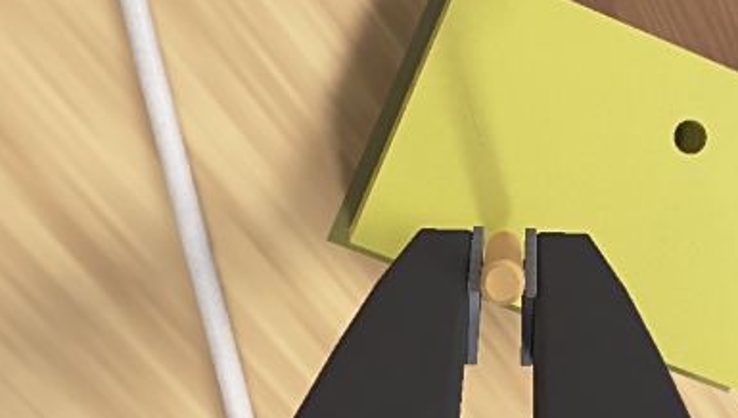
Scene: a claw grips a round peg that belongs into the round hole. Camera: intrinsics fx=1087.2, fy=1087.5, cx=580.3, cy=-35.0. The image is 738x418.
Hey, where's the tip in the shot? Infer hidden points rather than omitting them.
[503, 248]
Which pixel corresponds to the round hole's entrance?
[690, 137]
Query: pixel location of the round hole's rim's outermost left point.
[673, 137]
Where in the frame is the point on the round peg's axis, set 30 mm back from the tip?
[502, 273]
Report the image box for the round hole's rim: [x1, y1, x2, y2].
[673, 119, 706, 154]
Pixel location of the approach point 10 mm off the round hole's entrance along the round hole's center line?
[709, 138]
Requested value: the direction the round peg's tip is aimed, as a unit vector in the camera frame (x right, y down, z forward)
[-0.06, 0.15, 0.99]
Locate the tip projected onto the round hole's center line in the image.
[694, 137]
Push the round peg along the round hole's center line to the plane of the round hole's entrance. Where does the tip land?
[501, 246]
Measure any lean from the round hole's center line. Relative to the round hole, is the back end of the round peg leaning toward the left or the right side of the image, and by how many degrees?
Toward the left side, 8.3 degrees
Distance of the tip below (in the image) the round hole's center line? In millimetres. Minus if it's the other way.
17.2
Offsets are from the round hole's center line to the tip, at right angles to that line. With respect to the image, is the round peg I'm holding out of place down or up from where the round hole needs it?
down
